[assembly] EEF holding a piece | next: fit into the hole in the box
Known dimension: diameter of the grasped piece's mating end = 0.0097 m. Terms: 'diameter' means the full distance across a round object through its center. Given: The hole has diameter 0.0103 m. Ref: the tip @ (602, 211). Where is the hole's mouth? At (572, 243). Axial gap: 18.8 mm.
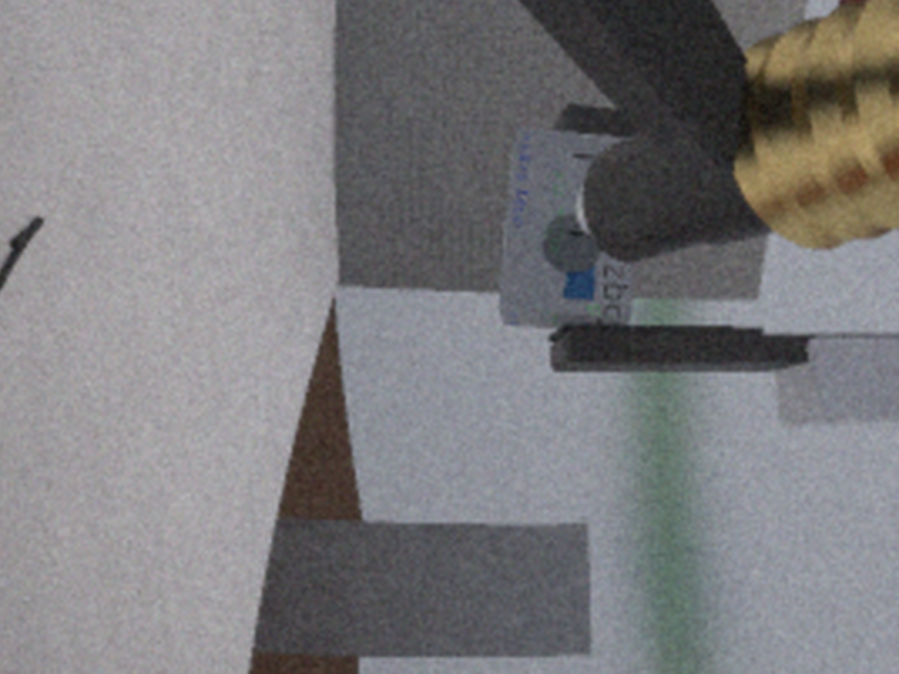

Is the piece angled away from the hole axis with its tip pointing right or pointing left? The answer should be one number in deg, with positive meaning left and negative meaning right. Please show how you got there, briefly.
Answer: Tip at (602, 211)
50 mm back along its center line: (839, 129)
If it were straight, that would be at (629, 73)
The difference has a component of 224.3 px right
At about 9.05 px/mm, that's 224.3 / 9.05 = 24.8 mm
Its back end leans asin(24.8 / 50) = 30° that way, so its tip points left
Answer: +30
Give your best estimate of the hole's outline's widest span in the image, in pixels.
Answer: 61 px
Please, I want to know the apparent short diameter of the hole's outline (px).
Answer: 60 px
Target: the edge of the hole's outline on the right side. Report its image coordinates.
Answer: (602, 248)
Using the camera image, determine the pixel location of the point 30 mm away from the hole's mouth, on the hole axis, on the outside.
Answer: (577, 187)
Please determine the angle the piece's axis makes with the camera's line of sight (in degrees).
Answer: 35 deg
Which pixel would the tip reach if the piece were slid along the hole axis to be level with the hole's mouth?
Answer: (596, 243)
